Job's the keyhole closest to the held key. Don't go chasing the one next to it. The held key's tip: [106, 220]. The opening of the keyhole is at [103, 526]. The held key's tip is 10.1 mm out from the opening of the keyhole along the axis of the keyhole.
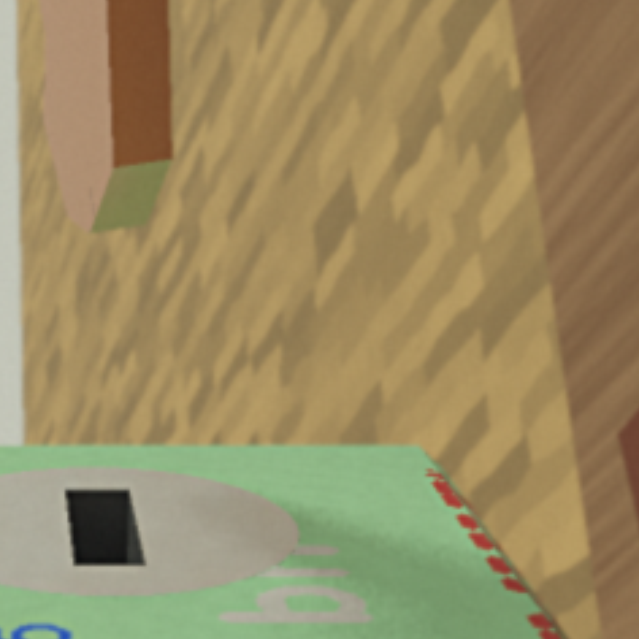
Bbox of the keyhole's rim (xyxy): [64, 490, 146, 567]
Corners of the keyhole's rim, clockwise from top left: [64, 490], [129, 490], [146, 567], [73, 567]
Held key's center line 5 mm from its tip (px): [100, 80]
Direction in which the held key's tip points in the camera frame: [0.07, 0.88, 0.48]
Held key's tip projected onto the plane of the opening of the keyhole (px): [100, 487]

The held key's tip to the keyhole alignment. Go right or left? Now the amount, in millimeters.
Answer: 0.1 mm right

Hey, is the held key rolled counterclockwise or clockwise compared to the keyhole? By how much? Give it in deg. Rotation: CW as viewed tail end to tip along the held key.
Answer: 16 deg counterclockwise

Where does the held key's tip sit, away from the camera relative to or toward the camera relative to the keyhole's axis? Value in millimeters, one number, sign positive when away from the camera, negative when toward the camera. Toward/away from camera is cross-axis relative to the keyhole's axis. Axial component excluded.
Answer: 4.5

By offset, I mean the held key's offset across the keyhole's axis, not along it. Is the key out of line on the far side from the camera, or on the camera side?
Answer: On the far side from the camera, 4.5 mm.

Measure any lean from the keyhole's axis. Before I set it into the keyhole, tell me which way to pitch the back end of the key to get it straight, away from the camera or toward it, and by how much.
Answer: Away from the camera by 6°
